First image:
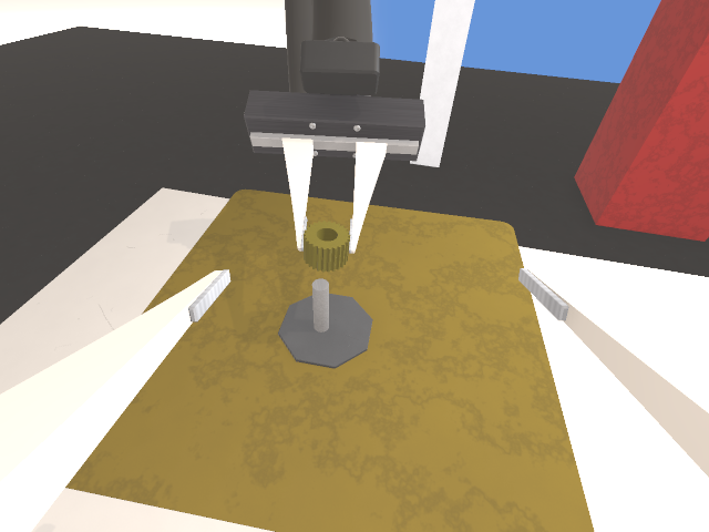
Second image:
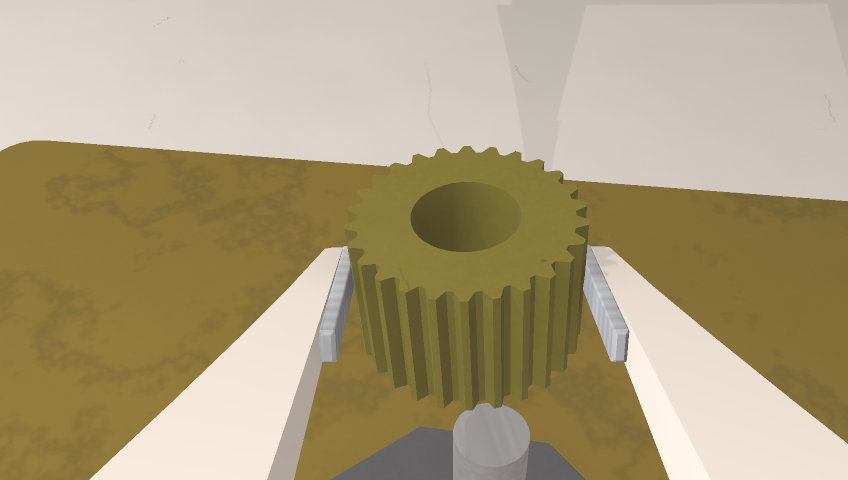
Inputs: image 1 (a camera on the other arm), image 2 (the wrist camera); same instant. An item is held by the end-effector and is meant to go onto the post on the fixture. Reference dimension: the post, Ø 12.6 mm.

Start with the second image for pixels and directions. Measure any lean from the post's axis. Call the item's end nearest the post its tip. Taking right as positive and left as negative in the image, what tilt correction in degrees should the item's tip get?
-3°
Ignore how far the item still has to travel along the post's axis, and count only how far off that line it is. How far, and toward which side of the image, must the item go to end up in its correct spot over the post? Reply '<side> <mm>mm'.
right 4.0mm
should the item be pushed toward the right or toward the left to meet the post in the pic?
toward the right
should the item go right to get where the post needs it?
yes
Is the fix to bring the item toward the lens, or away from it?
Away from the lens, 0.8 mm.
